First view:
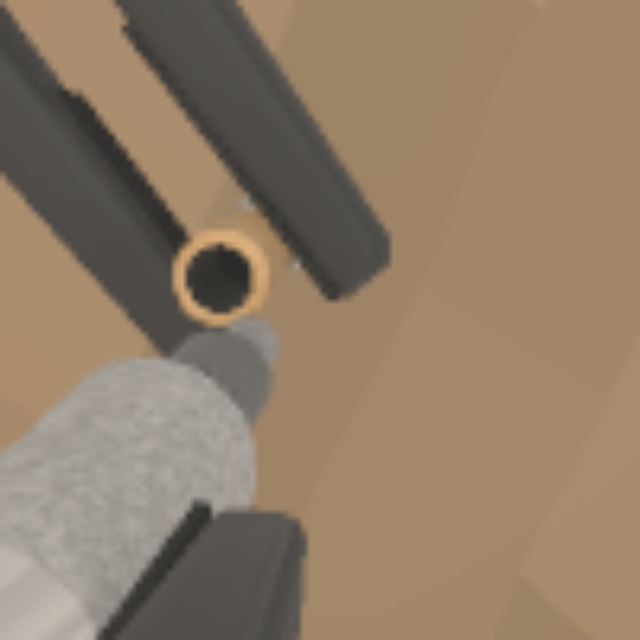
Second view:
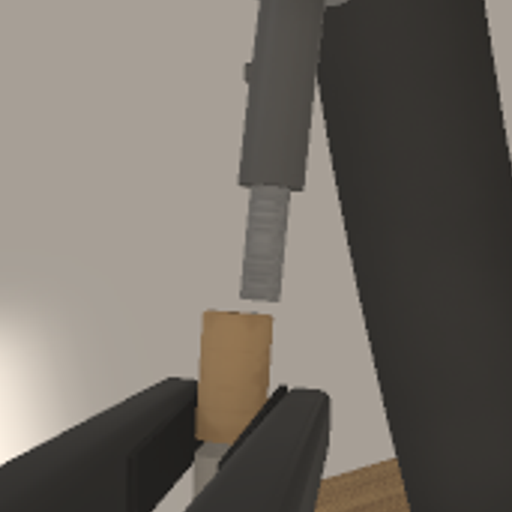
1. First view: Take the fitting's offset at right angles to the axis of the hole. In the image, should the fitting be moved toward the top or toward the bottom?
Top
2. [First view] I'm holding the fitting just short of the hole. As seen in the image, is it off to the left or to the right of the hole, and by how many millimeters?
To the right, 3 mm
